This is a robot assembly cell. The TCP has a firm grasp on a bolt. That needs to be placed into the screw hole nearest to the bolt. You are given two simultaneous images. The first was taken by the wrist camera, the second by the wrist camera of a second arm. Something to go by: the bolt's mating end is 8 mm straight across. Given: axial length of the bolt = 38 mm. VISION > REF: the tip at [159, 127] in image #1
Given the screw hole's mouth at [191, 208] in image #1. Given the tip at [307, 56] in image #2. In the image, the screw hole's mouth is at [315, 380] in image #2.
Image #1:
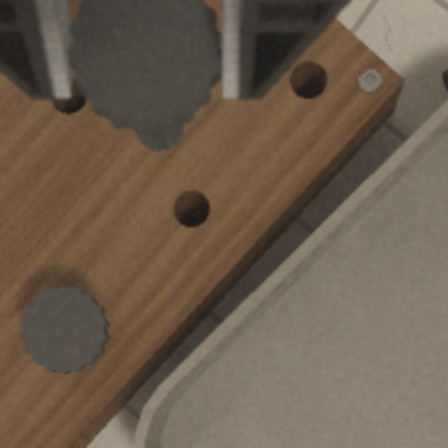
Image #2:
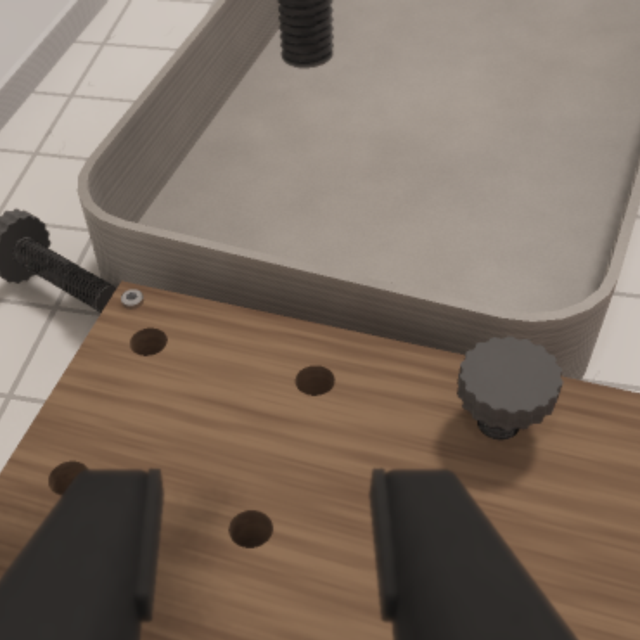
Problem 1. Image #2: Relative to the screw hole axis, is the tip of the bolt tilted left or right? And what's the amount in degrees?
right, 1°
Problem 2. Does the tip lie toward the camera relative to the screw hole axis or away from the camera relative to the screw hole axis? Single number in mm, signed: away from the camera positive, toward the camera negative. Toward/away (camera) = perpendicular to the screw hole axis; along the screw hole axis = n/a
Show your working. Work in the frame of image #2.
Image #2: tip at [307, 56], screw hole at [315, 380]
Image #1: tip at [159, 127], screw hole at [191, 208]
Let g be the gap along the axis, d the offset away from image #2's camera, and s the offset to the right in image #2
s ≈ 0.0 mm
In image #2 it looks 48.3 mm out along the axis: 0.66 g + 0.75 d = 48.3
In image #1 it looks 13.7 mm out along the axis: 0.22 g - 0.76 d - 0.61 s = 13.7
Solving: g = 70.5 mm, d = 2.4 mm
Answer: 2.4
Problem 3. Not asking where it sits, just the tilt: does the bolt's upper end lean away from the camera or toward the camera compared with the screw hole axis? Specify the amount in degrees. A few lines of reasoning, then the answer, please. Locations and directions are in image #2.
If it were straight, the bolt would be seen about 60° from end-on
It's seen about 65° from end-on
Its upper end leans 65 - 60 = 5° away from the camera, so its tip points toward the camera
Answer: away, 5°
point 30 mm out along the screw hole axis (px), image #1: [176, 179]
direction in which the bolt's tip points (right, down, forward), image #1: [0.00, -0.03, 1.00]
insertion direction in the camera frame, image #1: [0.09, -0.01, 1.00]
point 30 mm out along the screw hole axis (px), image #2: [312, 273]
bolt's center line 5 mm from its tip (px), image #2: [306, 22]
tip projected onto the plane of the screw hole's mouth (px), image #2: [314, 371]
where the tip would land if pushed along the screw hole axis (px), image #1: [201, 212]
